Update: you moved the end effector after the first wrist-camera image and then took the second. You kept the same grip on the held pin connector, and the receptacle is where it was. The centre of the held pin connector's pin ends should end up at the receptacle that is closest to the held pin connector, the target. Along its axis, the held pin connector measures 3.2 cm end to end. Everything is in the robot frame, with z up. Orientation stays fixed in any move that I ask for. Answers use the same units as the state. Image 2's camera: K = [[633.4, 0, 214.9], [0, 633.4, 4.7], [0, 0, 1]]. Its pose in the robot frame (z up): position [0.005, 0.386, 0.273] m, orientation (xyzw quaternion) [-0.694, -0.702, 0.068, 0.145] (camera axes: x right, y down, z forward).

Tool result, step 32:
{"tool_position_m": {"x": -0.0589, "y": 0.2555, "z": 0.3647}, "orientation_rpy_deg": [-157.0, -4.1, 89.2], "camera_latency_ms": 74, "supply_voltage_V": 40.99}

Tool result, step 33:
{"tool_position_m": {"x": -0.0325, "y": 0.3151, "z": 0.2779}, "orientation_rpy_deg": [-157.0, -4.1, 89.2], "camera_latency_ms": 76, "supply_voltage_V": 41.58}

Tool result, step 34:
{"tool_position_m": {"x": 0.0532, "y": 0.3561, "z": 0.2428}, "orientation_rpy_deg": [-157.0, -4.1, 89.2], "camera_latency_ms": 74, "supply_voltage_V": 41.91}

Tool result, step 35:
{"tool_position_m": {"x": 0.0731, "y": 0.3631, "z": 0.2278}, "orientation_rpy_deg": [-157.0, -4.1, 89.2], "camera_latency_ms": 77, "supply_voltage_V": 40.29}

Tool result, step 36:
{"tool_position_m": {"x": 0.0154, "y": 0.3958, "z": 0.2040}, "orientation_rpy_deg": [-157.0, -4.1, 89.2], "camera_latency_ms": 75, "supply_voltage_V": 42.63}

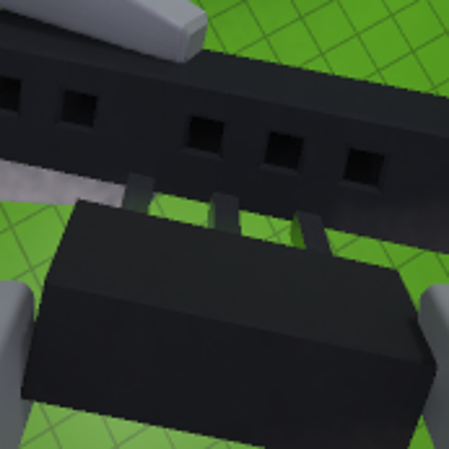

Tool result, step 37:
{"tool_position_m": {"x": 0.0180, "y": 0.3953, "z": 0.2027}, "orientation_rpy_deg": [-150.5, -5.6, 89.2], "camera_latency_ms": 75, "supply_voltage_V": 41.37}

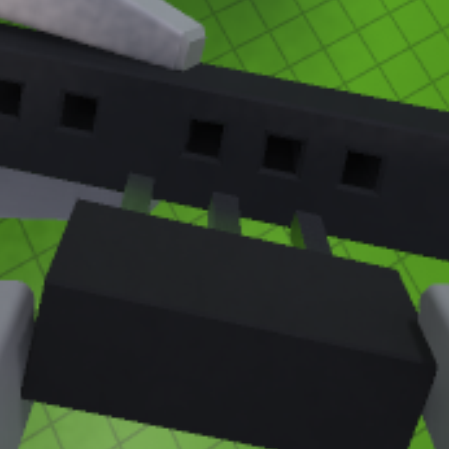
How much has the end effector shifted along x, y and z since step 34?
{"x": -0.0352, "y": 0.0392, "z": -0.0401}
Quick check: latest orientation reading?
[-150.5, -5.6, 89.2]
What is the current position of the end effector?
{"x": 0.0180, "y": 0.3953, "z": 0.2027}
